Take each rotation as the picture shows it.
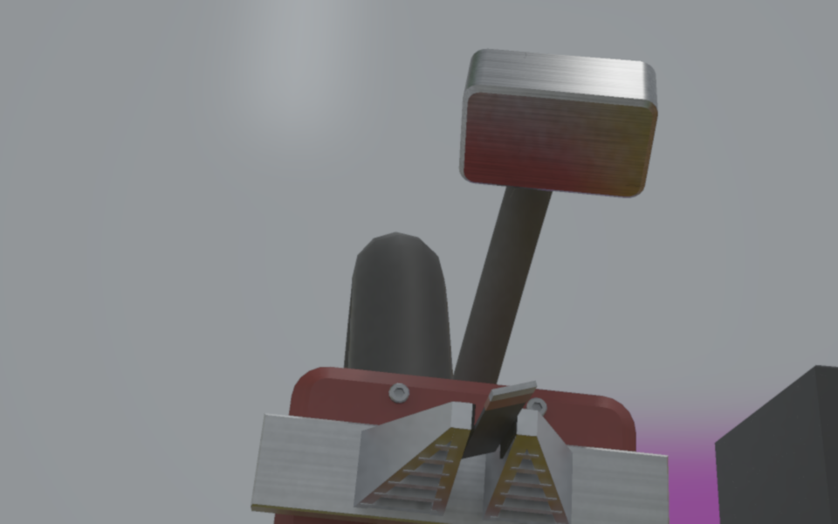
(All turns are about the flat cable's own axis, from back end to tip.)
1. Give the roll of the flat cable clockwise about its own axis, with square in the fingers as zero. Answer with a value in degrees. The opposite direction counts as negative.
-18
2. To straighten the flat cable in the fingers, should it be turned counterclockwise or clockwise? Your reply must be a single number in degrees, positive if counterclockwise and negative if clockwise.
-18
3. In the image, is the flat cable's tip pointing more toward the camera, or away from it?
toward
